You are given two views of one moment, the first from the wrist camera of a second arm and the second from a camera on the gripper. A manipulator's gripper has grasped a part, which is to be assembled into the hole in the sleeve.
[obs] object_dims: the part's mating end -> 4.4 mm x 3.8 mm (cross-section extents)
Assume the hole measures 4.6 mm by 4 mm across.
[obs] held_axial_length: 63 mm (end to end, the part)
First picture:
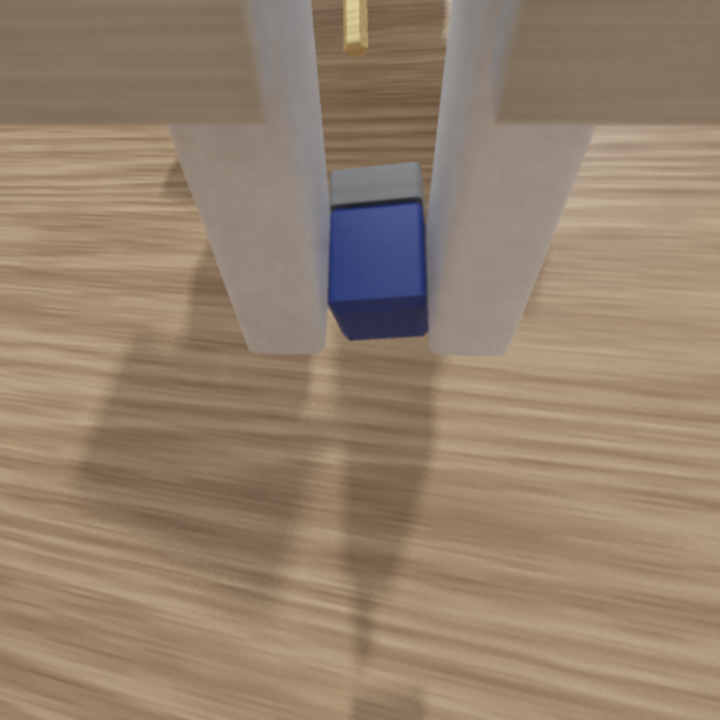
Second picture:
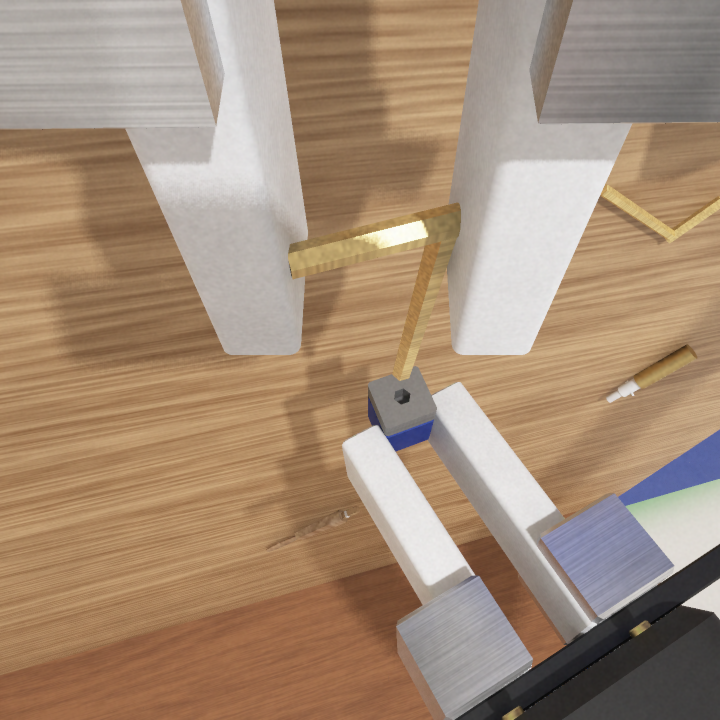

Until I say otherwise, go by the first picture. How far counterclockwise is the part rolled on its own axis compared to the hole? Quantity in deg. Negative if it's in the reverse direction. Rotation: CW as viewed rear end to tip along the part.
-4
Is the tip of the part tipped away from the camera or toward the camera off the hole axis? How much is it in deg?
away, 6°
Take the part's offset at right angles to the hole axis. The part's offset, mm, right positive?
-4.0 mm
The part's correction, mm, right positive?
4.0 mm
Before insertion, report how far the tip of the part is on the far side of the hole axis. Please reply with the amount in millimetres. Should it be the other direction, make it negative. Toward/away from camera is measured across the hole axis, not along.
-3.7
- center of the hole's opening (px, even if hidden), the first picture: [379, 191]
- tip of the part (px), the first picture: [355, 50]
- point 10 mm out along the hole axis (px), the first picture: [379, 141]
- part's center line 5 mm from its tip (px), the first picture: [355, 25]
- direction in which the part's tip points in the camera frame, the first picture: [0.01, 0.97, -0.23]
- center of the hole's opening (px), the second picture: [402, 396]
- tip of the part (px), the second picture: [401, 372]
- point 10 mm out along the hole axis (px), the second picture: [404, 380]
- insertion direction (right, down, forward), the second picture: [0.01, 0.43, 0.90]
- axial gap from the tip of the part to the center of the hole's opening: 26.4 mm
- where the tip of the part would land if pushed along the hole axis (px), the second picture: [396, 415]
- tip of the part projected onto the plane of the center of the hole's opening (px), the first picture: [355, 178]
